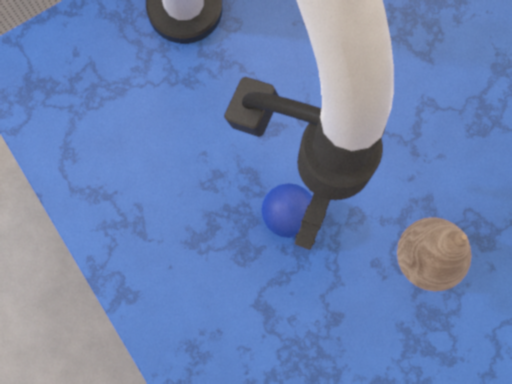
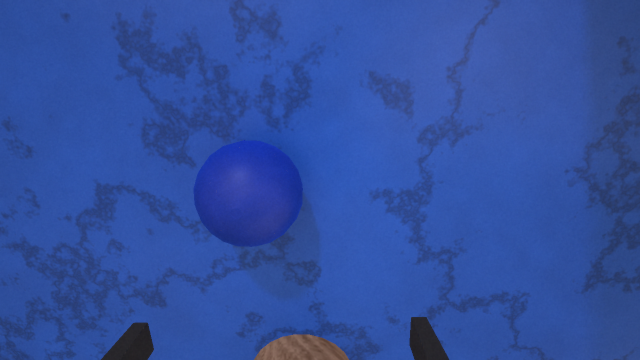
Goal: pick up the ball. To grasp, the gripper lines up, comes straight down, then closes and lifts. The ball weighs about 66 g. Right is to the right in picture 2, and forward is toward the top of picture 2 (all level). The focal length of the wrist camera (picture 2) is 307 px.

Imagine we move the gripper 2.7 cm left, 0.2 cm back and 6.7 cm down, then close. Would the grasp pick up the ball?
No

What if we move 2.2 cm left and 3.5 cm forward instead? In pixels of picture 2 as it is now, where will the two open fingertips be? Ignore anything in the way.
(67, 247) and (351, 240)

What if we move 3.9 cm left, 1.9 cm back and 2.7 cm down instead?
(104, 325) and (304, 321)
